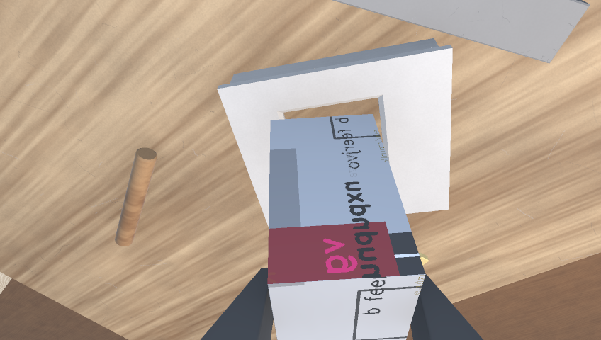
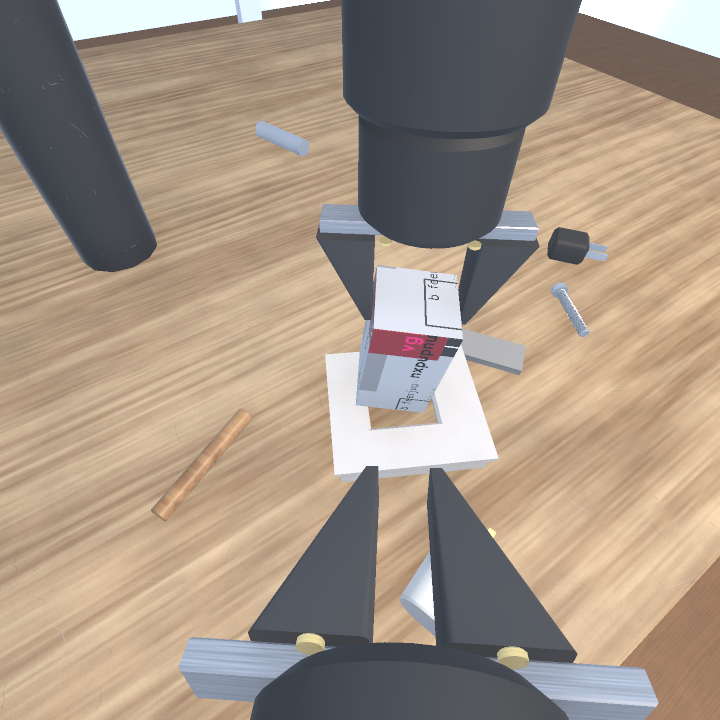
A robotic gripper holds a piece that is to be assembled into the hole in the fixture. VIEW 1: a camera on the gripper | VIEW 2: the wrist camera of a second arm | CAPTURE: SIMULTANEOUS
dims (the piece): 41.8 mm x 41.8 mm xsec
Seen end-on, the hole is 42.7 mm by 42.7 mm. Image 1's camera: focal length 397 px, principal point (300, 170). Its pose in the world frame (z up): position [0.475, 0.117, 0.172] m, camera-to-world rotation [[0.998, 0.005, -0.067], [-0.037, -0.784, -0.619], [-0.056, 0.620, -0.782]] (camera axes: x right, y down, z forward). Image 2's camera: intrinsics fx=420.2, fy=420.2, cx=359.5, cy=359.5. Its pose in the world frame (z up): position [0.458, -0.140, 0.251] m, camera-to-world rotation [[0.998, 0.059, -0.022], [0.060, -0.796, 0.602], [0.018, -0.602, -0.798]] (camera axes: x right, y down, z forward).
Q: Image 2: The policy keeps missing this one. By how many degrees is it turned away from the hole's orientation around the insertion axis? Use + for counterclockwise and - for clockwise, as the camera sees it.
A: -10°
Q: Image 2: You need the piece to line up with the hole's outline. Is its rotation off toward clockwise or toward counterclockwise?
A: It's off toward clockwise.
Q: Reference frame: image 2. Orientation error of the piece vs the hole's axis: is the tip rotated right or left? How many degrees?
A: 6 deg left
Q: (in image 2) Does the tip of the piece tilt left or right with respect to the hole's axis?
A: left
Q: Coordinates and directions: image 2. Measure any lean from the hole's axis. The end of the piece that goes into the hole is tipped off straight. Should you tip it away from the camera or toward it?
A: toward
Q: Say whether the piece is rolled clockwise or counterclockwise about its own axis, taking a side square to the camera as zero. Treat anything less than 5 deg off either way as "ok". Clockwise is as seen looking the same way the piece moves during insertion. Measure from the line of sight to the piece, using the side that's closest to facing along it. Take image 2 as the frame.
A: counterclockwise
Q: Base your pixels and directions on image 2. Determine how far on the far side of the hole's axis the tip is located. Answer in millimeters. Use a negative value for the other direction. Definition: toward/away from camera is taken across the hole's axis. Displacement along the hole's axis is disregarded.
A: 2.6
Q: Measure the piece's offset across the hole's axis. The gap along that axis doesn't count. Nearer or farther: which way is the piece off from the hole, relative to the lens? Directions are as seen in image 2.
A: Farther
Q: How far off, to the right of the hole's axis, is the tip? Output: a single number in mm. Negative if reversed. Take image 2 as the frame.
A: -7.2
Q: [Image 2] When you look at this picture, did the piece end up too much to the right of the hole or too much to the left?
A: left
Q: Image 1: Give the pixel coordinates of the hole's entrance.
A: (336, 146)
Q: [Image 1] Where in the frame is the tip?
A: (321, 156)
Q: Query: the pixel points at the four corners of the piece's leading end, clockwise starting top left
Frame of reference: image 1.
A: (270, 119), (372, 113), (365, 187), (278, 192)
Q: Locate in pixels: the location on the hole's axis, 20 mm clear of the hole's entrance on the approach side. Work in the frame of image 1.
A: (337, 173)
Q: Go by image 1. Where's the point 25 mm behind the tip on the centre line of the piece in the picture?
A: (327, 196)
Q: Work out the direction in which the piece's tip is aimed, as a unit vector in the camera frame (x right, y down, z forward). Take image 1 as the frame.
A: [-0.05, -0.66, 0.75]
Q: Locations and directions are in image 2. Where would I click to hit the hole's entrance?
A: (399, 395)
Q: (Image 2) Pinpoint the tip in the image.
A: (390, 379)
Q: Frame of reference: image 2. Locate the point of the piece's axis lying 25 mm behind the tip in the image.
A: (397, 358)
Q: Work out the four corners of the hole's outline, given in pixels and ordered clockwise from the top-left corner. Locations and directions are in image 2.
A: (363, 371), (424, 366), (438, 421), (371, 427)
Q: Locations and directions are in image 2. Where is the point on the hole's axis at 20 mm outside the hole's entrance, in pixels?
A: (402, 378)
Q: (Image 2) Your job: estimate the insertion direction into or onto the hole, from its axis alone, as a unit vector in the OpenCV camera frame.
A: [-0.02, 0.60, 0.80]
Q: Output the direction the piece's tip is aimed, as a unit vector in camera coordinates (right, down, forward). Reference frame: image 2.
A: [-0.11, 0.54, 0.83]
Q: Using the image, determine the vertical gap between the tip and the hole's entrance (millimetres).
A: 12.5
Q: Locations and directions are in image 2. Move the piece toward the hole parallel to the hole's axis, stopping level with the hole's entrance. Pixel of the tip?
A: (389, 390)
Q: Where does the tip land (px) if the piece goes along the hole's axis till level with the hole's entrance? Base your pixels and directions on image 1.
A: (322, 140)
